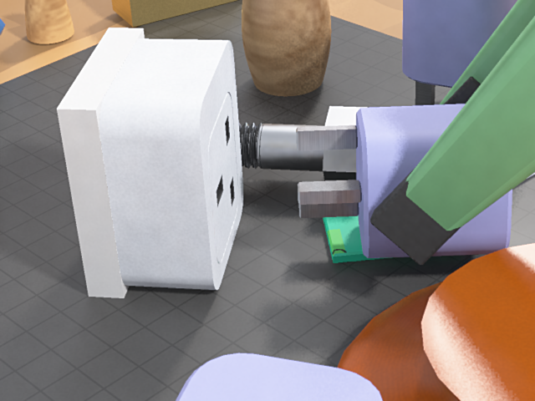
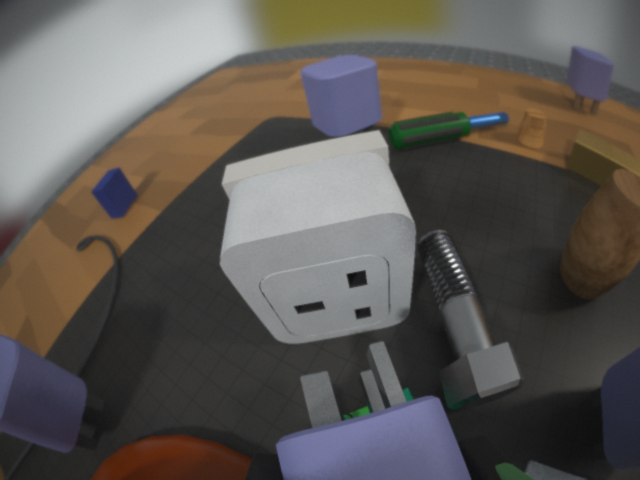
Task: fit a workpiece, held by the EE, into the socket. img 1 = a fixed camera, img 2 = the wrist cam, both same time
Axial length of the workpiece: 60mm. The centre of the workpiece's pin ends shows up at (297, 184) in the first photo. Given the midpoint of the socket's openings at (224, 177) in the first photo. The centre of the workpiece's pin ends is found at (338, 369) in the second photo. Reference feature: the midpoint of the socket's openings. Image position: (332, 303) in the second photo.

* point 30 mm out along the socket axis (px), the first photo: (323, 181)
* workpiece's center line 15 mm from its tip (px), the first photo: (348, 182)
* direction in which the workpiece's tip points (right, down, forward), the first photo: [-1.00, 0.04, 0.04]
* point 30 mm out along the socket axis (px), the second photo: (344, 392)
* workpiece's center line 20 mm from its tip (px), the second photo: (357, 432)
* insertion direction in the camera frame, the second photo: [-0.11, -0.75, 0.66]
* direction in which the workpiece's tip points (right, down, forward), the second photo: [-0.24, -0.71, 0.66]
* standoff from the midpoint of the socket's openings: 0.022 m
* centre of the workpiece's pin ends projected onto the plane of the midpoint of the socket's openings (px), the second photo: (329, 305)
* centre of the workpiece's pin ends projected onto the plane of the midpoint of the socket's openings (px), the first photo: (224, 181)
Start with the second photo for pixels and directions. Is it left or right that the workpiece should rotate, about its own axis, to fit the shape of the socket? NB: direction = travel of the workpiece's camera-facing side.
left
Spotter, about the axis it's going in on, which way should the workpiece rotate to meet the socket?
Counterclockwise
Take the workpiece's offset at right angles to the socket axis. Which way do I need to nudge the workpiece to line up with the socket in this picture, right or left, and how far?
Right, 1 mm
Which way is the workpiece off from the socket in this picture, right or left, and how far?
Left, 1 mm
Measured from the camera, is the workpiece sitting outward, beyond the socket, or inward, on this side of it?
Outward
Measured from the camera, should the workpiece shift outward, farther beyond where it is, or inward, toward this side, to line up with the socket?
Inward
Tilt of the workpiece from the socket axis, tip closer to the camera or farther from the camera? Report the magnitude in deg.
1° farther
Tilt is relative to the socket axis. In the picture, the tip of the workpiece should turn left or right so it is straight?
right
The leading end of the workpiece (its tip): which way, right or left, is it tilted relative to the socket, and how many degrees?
Left, 8°
